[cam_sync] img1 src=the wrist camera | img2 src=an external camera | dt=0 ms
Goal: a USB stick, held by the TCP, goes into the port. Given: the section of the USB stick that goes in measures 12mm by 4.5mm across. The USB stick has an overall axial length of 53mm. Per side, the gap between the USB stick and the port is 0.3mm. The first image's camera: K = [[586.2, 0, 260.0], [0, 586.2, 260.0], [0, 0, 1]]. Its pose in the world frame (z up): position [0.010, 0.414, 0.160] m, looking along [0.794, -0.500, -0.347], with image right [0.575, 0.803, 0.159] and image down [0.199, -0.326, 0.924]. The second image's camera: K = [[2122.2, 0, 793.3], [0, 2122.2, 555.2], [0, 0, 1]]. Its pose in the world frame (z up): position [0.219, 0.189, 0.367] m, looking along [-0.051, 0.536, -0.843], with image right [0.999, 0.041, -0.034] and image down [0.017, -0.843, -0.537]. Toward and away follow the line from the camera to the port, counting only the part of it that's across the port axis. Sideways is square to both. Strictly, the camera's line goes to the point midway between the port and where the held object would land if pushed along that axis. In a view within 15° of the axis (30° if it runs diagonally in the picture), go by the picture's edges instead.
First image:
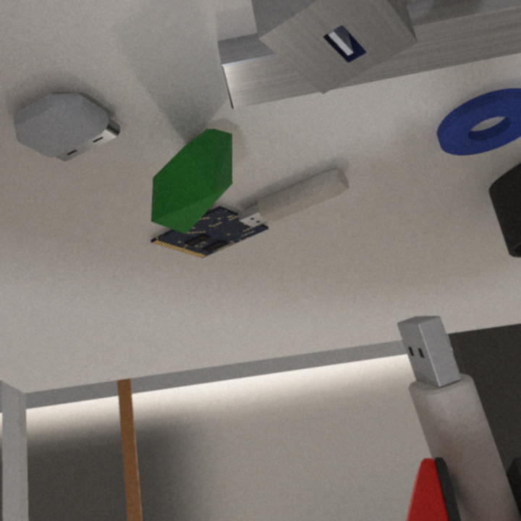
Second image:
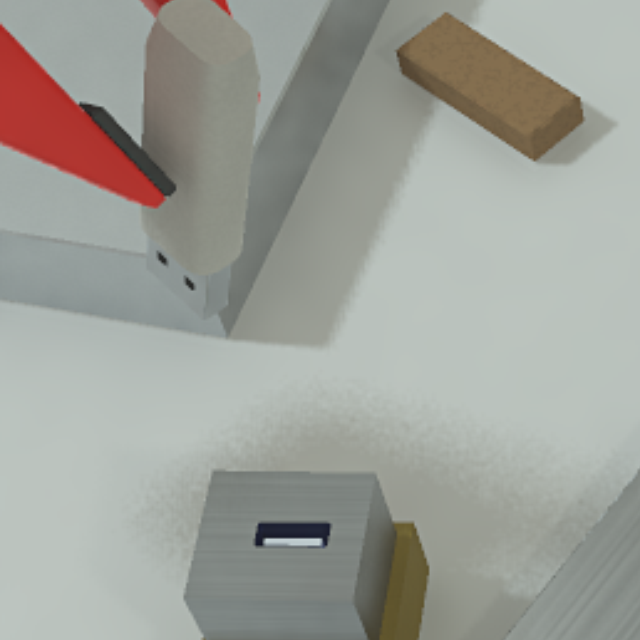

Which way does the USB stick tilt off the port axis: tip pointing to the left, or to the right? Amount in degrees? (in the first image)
Left, 4°
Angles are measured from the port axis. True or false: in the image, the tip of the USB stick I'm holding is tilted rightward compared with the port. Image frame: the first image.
False
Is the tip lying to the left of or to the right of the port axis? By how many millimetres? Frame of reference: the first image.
Left, 0.1 mm
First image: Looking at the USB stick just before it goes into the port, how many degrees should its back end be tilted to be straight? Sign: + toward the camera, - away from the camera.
+18°
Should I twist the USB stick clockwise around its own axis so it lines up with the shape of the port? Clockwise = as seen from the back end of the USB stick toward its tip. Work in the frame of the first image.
No
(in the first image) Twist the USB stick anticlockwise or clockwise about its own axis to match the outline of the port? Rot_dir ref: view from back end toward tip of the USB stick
Anticlockwise
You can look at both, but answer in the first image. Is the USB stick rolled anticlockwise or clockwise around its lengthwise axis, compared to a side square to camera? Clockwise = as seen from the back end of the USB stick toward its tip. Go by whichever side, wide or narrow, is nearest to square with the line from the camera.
Clockwise
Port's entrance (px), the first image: x=345, y=44
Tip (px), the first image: x=417, y=319
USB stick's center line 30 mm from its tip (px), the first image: x=470, y=474
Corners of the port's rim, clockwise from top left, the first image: x=322, y=36, x=342, y=24, x=367, y=52, x=348, y=63
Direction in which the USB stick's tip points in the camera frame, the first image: [-0.31, -0.95, 0.07]
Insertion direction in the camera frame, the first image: [-0.16, -0.92, 0.35]
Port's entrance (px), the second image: x=292, y=534
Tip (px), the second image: x=186, y=287
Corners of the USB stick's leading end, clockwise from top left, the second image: x=144, y=267, x=169, y=252, x=228, y=306, x=204, y=322
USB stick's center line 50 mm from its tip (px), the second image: x=204, y=47
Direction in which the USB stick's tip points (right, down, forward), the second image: [-0.28, 0.48, 0.83]
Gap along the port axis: 64.7 mm
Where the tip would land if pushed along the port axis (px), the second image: x=292, y=535
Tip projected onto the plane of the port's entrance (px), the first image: x=345, y=45
